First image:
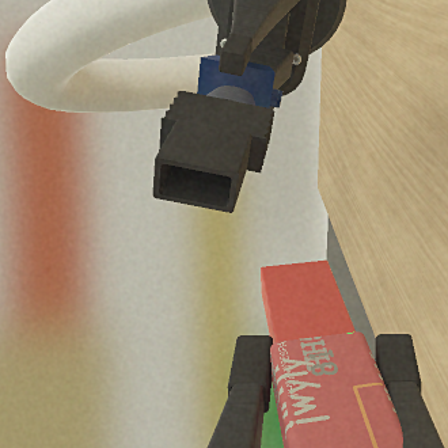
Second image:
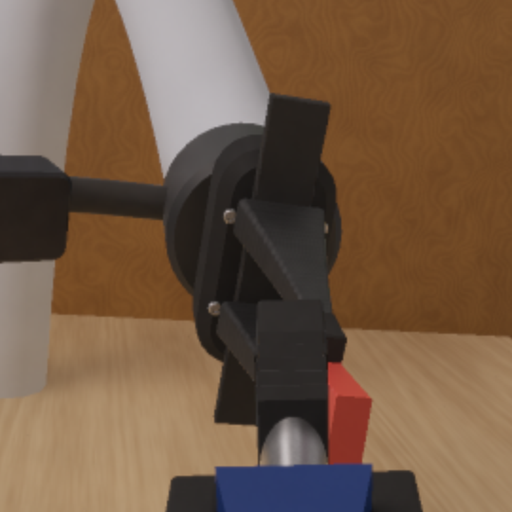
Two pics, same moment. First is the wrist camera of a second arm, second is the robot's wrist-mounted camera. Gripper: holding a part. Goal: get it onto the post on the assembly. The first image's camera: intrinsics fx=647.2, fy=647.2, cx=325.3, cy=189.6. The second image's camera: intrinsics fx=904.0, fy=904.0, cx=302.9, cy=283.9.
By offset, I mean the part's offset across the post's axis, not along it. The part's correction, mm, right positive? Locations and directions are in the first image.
20.2 mm
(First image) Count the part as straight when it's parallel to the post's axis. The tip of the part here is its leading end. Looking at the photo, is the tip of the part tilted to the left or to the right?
To the left.
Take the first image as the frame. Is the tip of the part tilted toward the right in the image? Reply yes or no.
no
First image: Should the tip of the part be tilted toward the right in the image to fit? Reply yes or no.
yes
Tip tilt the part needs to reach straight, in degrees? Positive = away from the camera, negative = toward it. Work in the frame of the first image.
-7.1°
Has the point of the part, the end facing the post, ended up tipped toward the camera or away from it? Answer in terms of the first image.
Away from it
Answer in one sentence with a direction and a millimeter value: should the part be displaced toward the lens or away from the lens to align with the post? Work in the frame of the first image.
It should be displaced 22.1 mm away from the lens.
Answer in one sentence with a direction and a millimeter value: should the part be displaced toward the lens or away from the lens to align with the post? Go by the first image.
It should be displaced 22.1 mm away from the lens.
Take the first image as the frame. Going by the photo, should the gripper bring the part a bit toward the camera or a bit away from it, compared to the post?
A bit away from the camera, 22.1 mm.
